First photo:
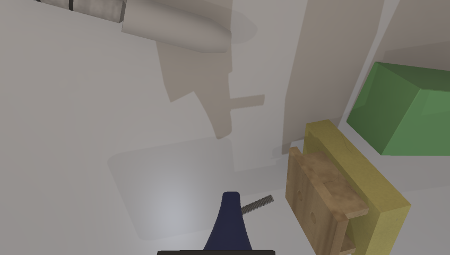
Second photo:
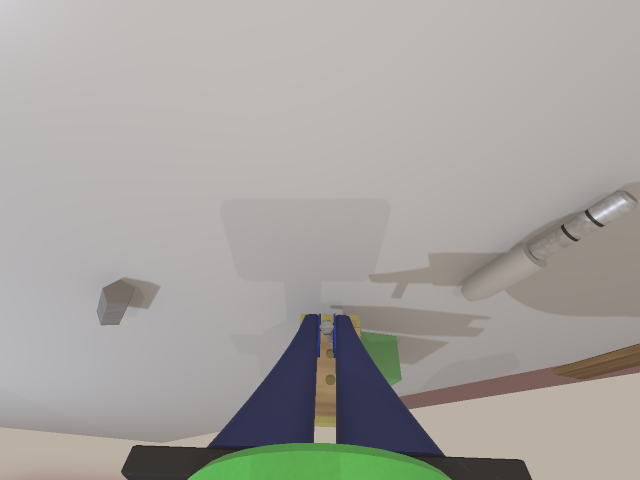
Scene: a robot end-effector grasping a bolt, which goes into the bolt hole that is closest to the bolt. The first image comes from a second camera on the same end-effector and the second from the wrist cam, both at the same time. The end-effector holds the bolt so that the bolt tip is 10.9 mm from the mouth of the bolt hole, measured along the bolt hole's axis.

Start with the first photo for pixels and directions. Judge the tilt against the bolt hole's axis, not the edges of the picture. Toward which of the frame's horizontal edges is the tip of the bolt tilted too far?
Toward the top edge

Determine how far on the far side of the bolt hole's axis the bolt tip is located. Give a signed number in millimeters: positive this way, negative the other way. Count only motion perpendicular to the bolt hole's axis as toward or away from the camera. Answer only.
0.6
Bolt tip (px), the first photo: (272, 198)
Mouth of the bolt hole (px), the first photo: (299, 195)
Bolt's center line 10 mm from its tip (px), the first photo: (248, 208)
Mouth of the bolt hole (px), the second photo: (330, 353)
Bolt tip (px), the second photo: (332, 341)
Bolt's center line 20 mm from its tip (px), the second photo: (326, 327)
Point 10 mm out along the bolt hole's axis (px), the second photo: (331, 345)
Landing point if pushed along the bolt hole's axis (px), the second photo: (331, 350)
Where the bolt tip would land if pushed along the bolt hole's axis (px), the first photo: (298, 191)
